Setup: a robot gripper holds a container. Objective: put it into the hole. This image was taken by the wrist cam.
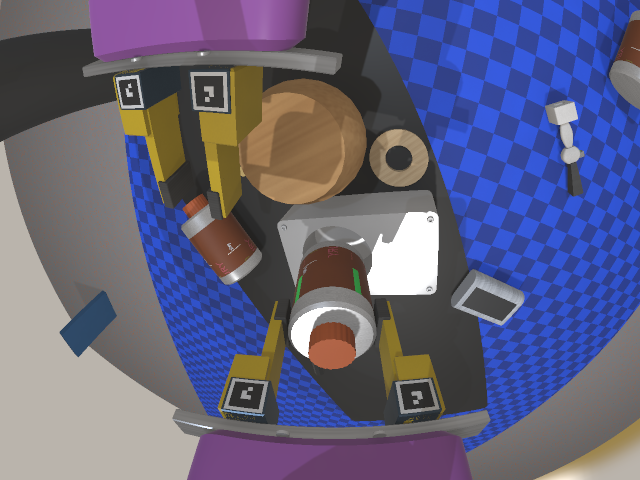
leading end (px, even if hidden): (332, 268)
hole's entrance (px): (336, 258)
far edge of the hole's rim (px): (327, 283)
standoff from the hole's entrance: 5 mm
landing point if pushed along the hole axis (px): (333, 264)
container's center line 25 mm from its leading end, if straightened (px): (323, 290)
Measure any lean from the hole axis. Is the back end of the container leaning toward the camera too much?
Yes
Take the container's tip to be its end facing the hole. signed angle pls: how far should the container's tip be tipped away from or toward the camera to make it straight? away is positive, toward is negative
-9°
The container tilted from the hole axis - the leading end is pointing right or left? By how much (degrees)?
11 degrees left
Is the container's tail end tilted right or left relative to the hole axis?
right
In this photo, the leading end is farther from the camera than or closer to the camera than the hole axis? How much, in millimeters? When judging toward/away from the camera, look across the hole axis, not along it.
6 mm farther
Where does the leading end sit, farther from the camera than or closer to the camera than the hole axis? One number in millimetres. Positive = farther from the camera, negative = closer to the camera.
6
